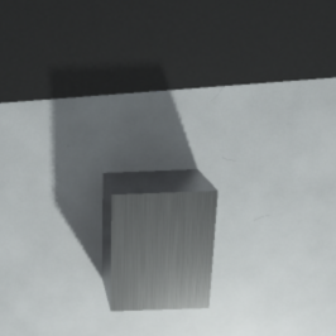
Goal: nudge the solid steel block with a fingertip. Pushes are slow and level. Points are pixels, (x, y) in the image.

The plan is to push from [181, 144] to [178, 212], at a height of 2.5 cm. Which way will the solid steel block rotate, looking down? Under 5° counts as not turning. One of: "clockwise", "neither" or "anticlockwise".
clockwise
